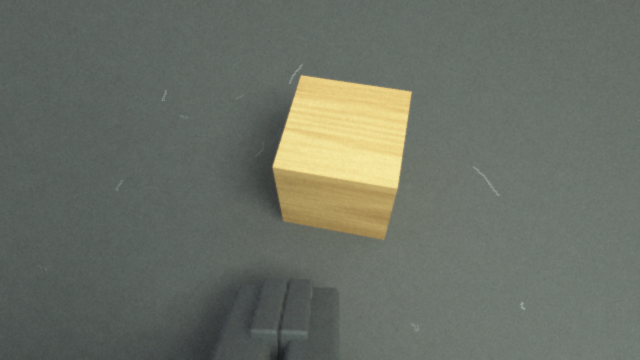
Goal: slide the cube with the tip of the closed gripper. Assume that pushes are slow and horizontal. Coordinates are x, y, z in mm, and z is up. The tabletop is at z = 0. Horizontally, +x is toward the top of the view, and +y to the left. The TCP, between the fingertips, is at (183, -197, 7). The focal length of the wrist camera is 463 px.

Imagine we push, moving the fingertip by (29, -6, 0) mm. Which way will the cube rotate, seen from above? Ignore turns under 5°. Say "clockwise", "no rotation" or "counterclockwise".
clockwise
